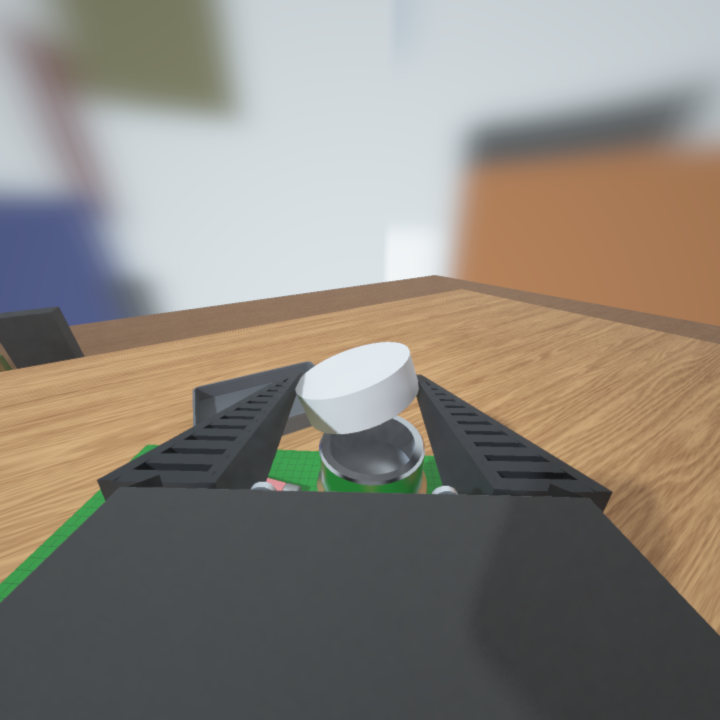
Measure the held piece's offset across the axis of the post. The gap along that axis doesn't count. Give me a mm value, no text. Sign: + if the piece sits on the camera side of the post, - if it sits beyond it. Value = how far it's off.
-10
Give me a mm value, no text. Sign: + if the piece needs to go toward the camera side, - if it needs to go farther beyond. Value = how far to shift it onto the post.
10
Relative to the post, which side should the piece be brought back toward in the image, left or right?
Right
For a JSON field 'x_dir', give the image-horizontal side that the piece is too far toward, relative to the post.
left
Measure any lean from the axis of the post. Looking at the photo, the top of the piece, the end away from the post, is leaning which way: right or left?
left
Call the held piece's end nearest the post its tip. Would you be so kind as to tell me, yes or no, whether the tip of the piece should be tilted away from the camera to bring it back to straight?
Yes
